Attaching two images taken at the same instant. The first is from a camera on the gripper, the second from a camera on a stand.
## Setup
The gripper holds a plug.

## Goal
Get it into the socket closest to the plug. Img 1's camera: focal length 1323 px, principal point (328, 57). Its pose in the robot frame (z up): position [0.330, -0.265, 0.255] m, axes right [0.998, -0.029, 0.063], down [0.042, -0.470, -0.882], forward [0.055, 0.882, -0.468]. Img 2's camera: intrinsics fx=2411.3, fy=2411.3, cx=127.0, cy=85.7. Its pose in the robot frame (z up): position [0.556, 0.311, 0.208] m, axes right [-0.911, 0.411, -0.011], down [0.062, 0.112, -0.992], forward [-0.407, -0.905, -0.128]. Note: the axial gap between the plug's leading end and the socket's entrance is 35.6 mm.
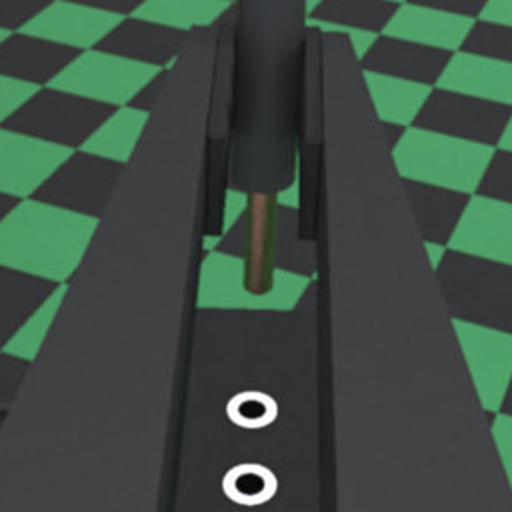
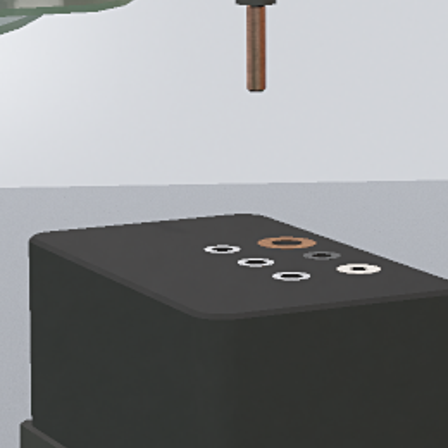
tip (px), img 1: (257, 288)
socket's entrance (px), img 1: (249, 484)
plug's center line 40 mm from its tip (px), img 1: (270, 21)
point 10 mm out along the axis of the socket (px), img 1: (252, 433)
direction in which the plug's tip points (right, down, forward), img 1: [-0.06, 0.88, 0.47]
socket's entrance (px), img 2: (255, 262)
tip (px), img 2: (256, 91)
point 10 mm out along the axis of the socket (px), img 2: (255, 214)
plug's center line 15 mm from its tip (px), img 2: (256, 18)
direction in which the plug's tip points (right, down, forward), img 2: [0.01, 0.99, 0.13]
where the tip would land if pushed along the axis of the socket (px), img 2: (257, 262)
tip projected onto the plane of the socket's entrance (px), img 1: (248, 483)
